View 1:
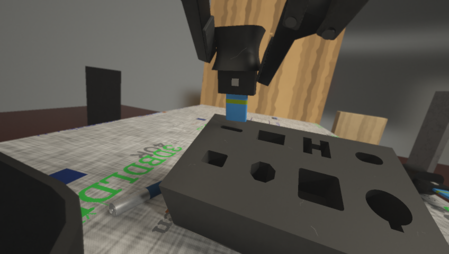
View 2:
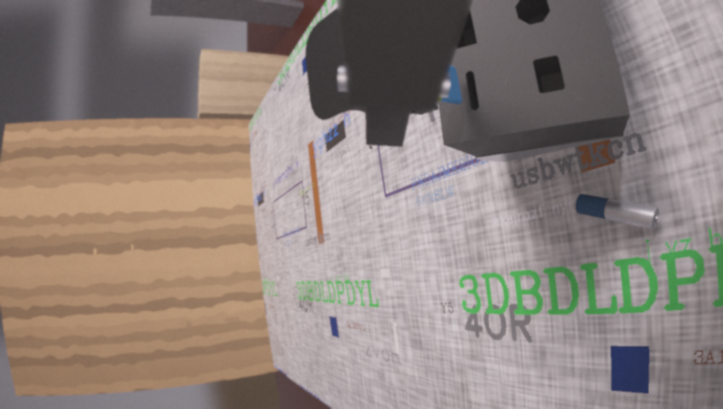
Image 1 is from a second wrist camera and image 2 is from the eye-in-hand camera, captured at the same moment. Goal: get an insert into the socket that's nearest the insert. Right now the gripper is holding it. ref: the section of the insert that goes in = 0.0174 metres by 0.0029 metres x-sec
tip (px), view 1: (235, 120)
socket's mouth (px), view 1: (231, 128)
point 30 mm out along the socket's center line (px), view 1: (232, 94)
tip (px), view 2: (456, 85)
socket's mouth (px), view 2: (472, 90)
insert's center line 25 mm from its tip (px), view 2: (418, 77)
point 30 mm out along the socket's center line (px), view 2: (445, 68)
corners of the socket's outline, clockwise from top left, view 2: (465, 72), (472, 71), (478, 108), (471, 110)
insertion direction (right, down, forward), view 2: [0.58, 0.00, 0.82]
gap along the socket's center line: 5.2 mm
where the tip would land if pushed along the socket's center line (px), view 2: (461, 88)
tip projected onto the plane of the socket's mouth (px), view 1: (235, 125)
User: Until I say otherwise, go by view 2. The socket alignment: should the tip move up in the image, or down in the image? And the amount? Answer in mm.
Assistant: 1.5 mm down
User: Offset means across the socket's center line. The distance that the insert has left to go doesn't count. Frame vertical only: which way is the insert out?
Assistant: Toward the top
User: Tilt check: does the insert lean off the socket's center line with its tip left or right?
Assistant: right
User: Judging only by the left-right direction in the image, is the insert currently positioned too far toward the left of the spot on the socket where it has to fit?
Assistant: Yes
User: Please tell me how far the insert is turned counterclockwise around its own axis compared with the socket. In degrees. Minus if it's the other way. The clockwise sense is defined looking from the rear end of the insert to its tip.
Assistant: 0.0
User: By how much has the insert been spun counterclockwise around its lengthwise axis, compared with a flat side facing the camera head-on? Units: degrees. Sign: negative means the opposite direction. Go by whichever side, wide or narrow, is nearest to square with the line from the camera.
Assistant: 27.1
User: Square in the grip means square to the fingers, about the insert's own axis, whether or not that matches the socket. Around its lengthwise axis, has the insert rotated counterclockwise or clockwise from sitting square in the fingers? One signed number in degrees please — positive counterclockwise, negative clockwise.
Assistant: -5.2
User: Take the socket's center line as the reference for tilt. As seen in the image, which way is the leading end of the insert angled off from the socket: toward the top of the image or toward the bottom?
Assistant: top
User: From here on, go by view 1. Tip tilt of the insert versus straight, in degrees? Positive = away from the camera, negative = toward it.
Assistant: -15.8°
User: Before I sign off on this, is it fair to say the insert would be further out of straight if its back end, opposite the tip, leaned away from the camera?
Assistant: Yes
